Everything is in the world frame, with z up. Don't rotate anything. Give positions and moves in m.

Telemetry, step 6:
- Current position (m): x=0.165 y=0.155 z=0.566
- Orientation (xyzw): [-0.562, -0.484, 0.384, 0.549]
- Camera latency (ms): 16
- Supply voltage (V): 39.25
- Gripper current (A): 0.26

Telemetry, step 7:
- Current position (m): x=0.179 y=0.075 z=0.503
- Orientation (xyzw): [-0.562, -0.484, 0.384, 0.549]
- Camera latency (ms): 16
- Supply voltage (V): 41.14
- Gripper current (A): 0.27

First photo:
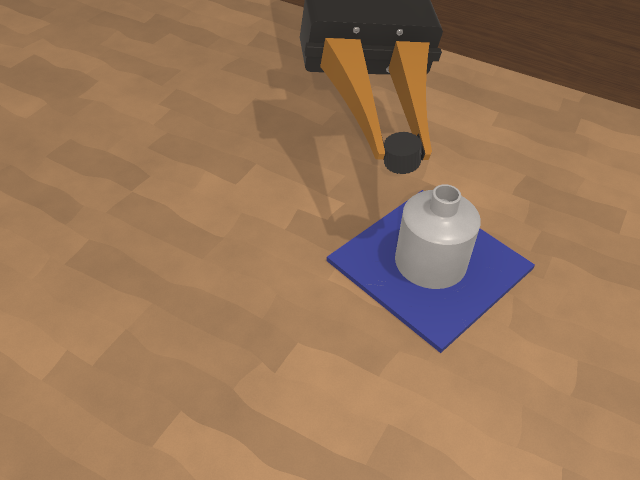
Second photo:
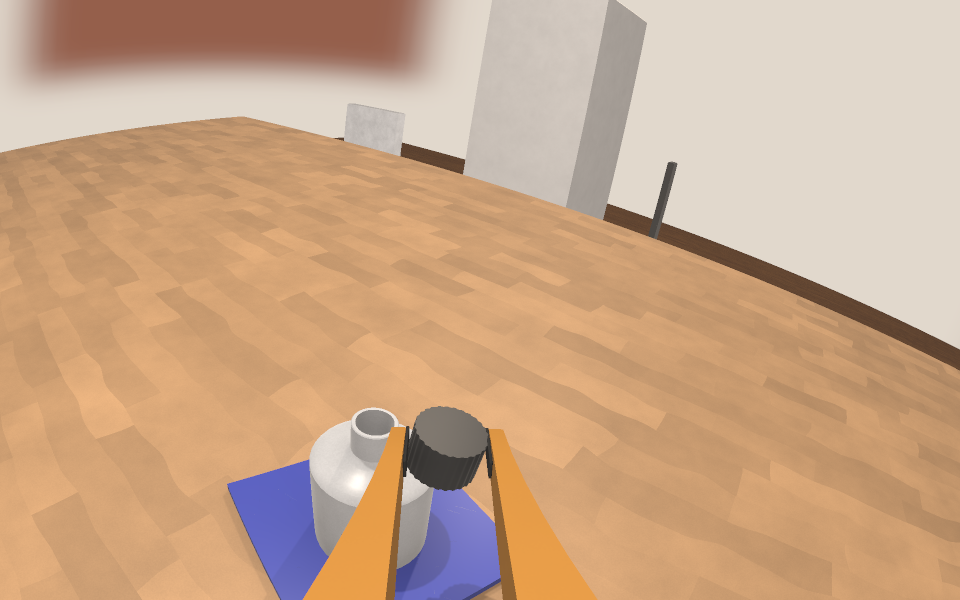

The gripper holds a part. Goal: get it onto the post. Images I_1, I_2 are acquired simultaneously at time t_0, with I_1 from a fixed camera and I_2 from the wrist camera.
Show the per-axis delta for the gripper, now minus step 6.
x=0.014 y=-0.080 z=-0.063
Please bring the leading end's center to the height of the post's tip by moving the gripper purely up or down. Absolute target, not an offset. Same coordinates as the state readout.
x=0.179 y=0.075 z=0.495
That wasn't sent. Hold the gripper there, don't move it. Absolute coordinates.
x=0.179 y=0.075 z=0.503
